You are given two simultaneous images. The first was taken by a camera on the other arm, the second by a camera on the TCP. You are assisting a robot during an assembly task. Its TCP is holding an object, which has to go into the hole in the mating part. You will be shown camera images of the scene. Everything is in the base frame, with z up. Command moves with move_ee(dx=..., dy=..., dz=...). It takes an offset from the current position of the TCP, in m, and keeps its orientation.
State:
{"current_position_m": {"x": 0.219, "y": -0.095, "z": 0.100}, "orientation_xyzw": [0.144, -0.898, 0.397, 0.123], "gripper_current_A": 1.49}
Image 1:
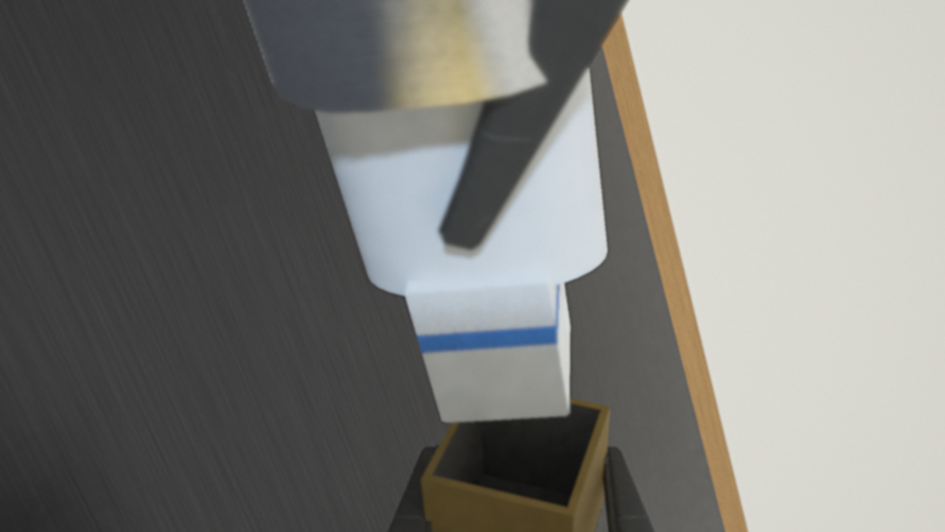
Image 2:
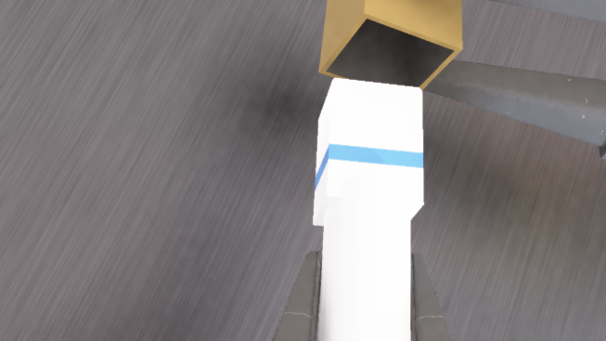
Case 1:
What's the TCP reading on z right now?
0.100
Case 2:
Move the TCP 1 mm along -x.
move_ee(dx=-0.001, dy=0.000, dz=0.000)
